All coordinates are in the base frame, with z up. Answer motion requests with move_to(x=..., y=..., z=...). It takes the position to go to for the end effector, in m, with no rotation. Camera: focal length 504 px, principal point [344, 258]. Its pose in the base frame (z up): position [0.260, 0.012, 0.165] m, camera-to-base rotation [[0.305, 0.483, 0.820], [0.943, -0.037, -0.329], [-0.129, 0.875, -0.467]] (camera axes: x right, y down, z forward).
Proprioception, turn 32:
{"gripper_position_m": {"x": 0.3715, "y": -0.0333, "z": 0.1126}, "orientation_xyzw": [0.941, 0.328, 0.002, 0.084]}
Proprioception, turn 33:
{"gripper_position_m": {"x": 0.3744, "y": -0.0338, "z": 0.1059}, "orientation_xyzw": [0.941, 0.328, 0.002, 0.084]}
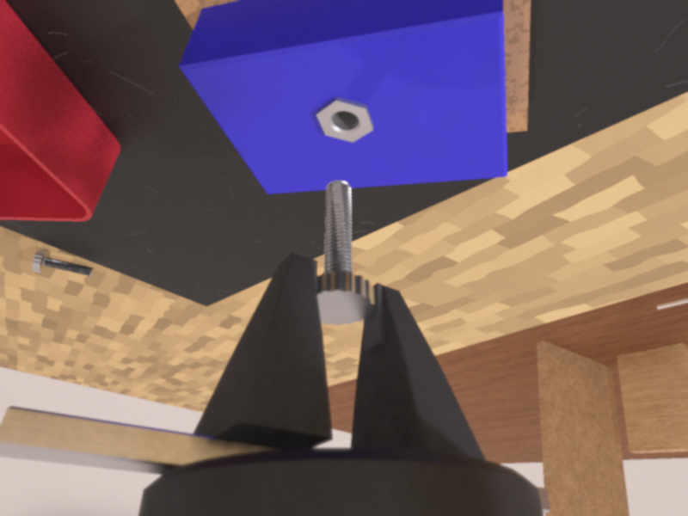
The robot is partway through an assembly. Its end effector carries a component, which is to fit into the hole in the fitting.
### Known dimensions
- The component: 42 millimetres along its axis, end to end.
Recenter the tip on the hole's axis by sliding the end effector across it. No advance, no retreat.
move_to(x=0.3750, y=-0.0357, z=0.1059)
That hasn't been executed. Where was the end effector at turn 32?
{"x": 0.3715, "y": -0.0333, "z": 0.1126}
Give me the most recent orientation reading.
[0.941, 0.328, 0.002, 0.084]
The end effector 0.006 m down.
move_to(x=0.3744, y=-0.0338, z=0.0999)
